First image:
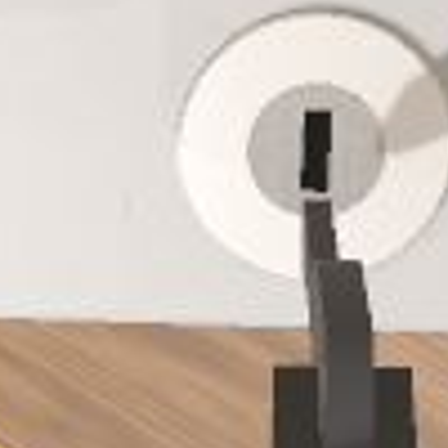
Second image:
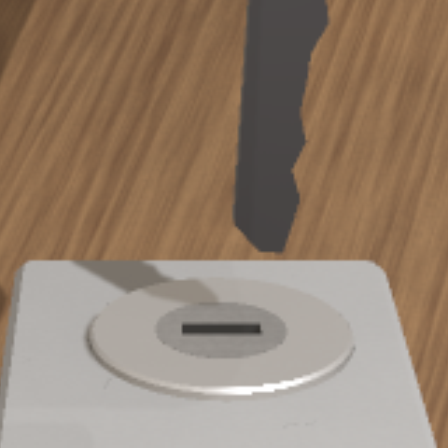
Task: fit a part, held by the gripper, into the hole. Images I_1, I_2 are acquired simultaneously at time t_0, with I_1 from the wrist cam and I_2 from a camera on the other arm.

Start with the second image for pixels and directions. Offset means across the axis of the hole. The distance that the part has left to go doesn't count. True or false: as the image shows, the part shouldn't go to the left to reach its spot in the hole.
False
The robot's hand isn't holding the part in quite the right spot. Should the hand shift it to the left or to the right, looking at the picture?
It should shift it to the left.
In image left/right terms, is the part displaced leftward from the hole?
No
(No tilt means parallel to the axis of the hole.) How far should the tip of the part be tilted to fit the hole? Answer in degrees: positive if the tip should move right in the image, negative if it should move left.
+2°
